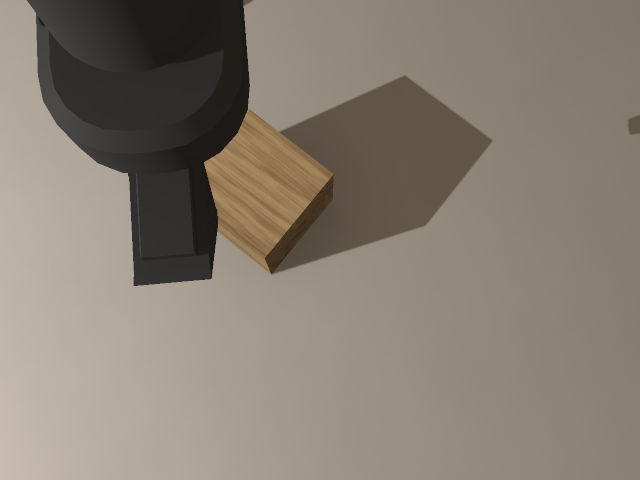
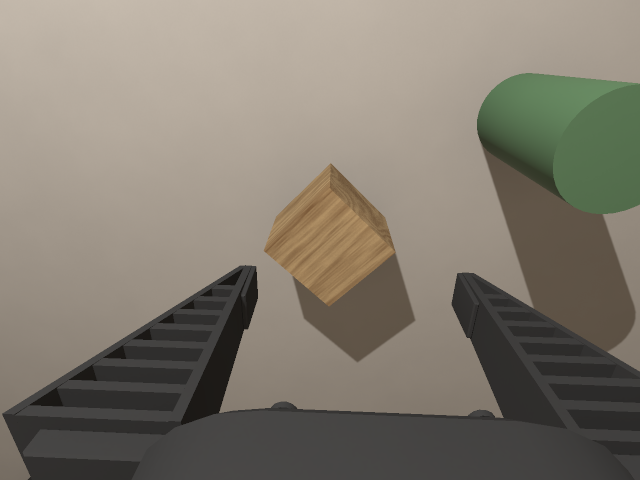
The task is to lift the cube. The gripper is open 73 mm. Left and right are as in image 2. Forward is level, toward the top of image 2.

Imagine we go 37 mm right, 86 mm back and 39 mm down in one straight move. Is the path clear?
Yes
